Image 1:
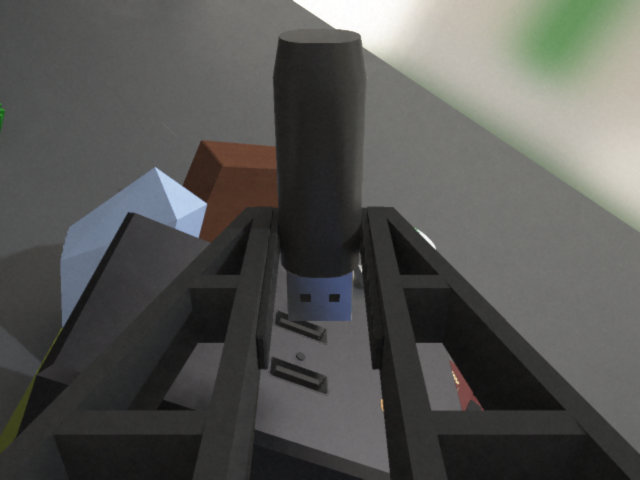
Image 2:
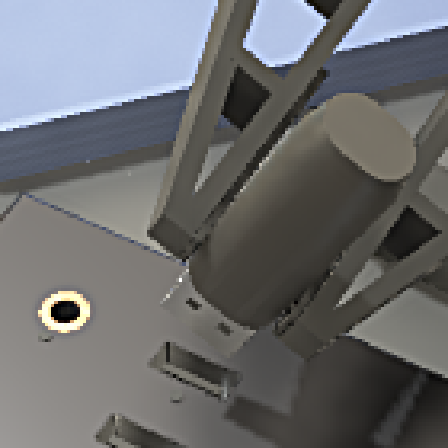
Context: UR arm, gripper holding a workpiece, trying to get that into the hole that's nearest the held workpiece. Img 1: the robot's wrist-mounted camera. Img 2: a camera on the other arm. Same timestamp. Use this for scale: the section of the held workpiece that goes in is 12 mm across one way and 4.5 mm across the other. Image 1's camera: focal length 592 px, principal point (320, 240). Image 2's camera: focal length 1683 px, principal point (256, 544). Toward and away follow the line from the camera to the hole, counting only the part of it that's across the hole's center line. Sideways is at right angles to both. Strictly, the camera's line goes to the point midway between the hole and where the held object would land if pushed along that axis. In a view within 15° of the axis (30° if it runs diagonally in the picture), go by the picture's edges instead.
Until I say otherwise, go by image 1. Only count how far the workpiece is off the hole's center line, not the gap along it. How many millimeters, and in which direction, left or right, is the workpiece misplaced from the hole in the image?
3.1 mm, left

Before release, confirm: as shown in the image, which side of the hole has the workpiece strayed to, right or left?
Left

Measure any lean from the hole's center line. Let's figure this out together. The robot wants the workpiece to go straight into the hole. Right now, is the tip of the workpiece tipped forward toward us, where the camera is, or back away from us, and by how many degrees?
Back away from us, 10 degrees.

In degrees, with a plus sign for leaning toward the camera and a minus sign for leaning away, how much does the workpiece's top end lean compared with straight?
+10°

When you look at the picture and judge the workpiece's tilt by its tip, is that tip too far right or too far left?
The tip is too far right.

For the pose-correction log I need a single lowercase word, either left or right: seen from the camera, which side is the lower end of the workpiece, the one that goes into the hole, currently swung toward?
right

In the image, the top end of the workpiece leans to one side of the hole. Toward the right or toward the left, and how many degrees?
Toward the left, 24°

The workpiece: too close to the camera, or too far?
Too far

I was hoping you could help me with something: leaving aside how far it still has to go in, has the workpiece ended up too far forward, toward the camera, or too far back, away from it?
back
